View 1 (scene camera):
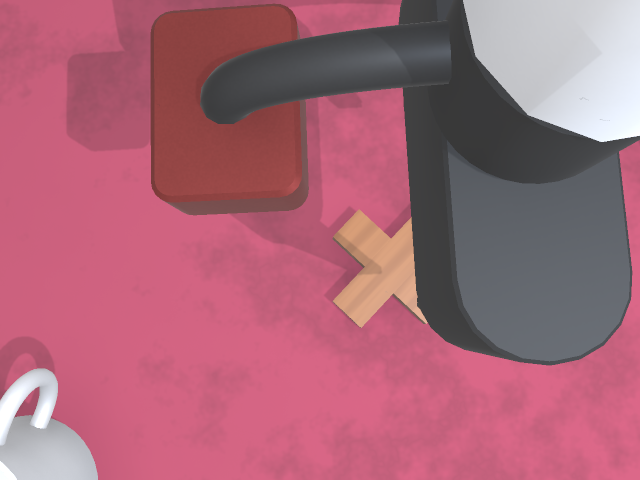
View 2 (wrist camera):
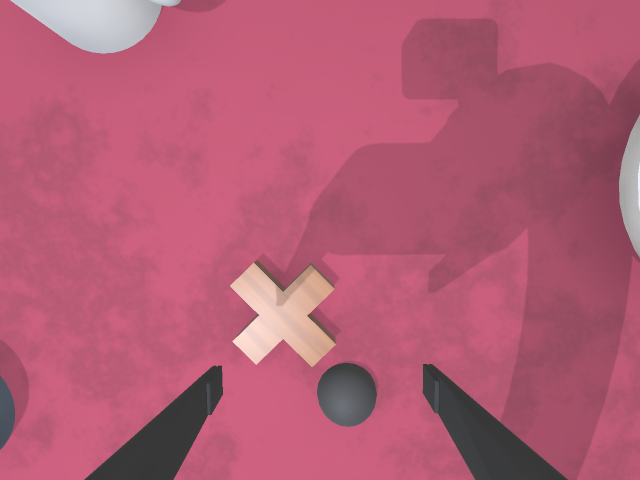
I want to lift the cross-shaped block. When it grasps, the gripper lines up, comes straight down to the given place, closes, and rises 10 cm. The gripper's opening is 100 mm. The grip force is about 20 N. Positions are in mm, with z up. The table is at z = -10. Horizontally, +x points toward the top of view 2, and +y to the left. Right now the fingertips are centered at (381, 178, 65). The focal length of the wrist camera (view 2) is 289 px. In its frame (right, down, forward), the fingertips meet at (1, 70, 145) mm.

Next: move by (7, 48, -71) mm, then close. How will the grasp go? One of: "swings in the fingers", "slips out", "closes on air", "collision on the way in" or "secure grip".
secure grip

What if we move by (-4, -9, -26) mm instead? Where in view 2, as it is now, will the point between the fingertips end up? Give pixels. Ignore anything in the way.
(338, 361)

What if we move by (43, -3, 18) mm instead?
(330, 304)
